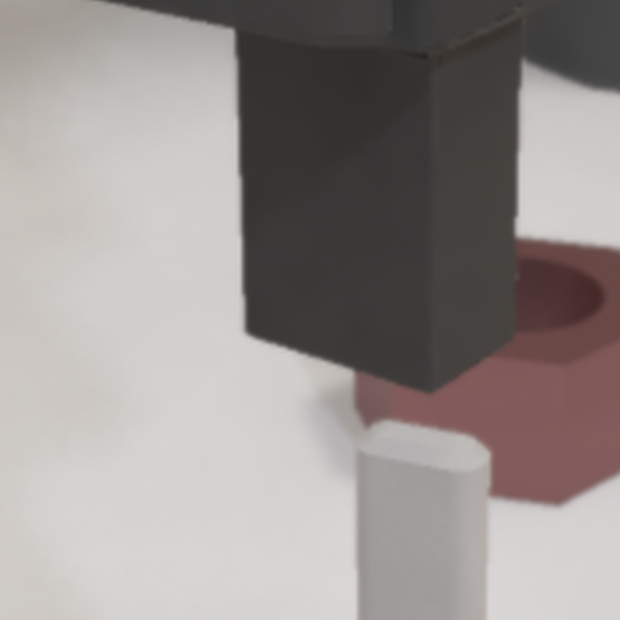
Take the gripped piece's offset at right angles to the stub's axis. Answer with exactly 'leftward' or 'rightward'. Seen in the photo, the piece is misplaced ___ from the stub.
leftward

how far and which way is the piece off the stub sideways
2.6 mm left

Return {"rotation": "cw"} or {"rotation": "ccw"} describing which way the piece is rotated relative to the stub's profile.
{"rotation": "cw"}

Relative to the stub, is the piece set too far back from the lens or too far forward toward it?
Too far forward toward the lens, 7.0 mm.
